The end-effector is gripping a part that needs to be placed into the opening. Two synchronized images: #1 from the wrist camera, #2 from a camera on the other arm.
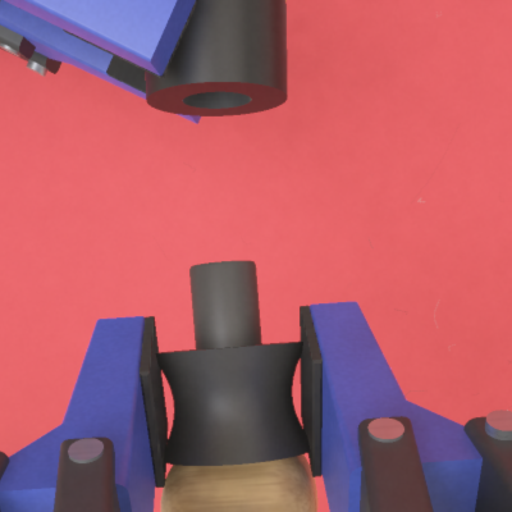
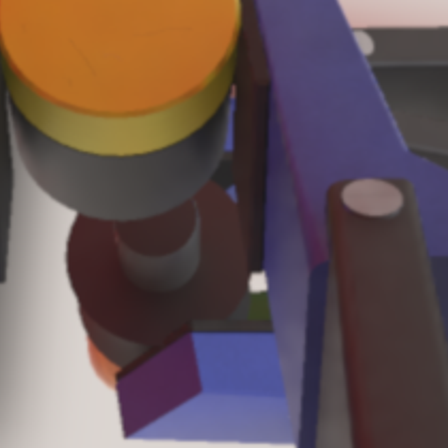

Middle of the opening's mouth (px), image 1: (217, 100)
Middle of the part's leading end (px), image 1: (222, 264)
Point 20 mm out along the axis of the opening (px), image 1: (219, 217)
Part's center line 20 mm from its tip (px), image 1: (231, 379)
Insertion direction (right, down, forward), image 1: [-0.02, -0.99, -0.11]
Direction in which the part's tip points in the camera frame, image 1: [-0.08, -1.00, -0.06]
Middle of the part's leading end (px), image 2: (155, 217)
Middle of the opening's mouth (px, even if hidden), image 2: (121, 123)
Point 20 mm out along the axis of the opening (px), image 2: (123, 197)
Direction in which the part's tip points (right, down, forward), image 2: [-0.06, -0.44, -0.90]
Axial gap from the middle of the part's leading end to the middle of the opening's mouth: 28 mm
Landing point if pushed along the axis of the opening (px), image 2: (157, 115)
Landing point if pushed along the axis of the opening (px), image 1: (218, 94)
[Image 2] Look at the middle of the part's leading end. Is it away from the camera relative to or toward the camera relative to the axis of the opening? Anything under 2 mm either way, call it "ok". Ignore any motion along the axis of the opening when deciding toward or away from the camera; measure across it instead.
ok
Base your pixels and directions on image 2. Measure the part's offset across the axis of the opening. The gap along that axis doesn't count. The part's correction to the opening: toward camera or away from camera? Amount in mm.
Toward camera, 1 mm.
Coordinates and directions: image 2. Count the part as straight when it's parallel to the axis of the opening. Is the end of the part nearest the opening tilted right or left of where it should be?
left
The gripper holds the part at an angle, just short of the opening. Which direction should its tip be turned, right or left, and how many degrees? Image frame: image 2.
Right, 3 degrees
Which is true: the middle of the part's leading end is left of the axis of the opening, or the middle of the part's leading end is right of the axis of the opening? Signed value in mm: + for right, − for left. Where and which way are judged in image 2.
4
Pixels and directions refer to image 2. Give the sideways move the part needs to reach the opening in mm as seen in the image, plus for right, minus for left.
-4 mm
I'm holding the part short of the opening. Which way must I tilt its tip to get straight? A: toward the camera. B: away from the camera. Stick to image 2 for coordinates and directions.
B
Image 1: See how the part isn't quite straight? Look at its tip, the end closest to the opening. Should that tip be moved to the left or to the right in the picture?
Right
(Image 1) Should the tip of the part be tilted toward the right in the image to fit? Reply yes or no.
yes
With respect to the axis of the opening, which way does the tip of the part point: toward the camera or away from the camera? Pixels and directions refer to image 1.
Away
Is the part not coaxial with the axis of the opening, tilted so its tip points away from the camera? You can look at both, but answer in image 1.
Yes
